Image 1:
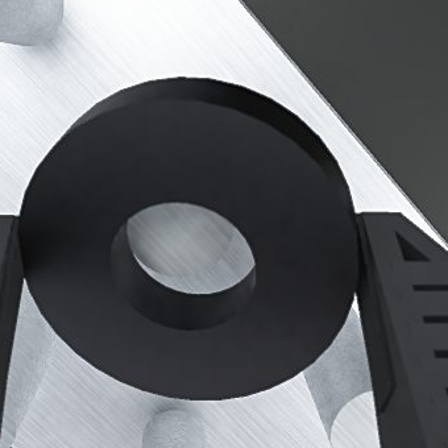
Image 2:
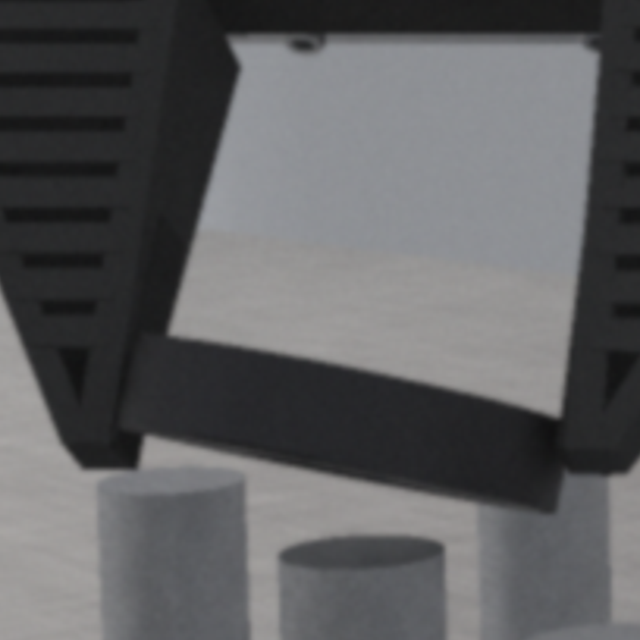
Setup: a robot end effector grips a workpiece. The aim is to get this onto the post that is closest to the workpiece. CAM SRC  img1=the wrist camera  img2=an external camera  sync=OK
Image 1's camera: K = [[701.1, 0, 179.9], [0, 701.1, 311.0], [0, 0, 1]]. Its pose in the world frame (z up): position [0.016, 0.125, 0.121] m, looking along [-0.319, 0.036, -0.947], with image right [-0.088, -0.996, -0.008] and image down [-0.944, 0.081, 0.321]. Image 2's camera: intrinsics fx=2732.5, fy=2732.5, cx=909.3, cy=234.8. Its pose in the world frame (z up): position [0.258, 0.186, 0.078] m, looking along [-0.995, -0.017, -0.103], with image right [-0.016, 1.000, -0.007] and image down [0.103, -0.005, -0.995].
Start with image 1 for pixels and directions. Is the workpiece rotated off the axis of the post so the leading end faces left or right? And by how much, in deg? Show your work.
Leading end at [193, 236]
10 mm back along its center line: [180, 274]
If it were straight, that would be at [194, 254]
The difference has a component of 13.8 px left
At about 8.11 px/mm, that's 13.8 / 8.11 = 1.7 mm
Its rear end leans asin(1.7 / 10) = 10° that way, so its leading end points right
Answer: right, 10°
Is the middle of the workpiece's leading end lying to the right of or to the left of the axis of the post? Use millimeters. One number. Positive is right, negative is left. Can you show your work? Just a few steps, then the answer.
Leading end at [193, 236], post at [179, 224]
Gap along the axis ≈ 7.9 mm
Pushed straight on, it lands at [192, 224]
Its miss has a component of 13.8 px right
Scale that way ≈ 6.83 px/mm
Offset = 13.8 / 6.83 = 2.0 mm
Answer: 2.0
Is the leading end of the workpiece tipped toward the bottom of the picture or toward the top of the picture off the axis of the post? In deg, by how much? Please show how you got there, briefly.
Leading end at [193, 236]
10 mm back along its center line: [180, 274]
If it were straight, that would be at [194, 254]
The difference has a component of 21.0 px toward the bottom of the picture
At about 7.85 px/mm, that's 21.0 / 7.85 = 2.7 mm
Its rear end leans asin(2.7 / 10) = 16° that way, so its leading end points toward the top of the picture
Answer: up, 16°
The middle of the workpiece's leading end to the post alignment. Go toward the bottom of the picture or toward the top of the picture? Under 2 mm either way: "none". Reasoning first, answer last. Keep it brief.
Leading end at [193, 236], post at [179, 224]
Gap along the axis ≈ 7.9 mm
Pushed straight on, it lands at [192, 224]
Its miss has a component of 0.5 px toward the bottom of the picture
Scale that way ≈ 6.74 px/mm
Offset = 0.5 / 6.74 = 0.1 mm
Answer: none
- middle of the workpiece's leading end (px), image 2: [339, 472]
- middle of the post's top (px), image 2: [361, 551]
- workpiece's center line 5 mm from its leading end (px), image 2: [351, 422]
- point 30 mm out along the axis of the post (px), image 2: [353, 248]
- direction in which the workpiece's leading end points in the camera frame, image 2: [-0.19, 0.97, -0.15]
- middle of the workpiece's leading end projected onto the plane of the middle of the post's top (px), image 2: [342, 551]
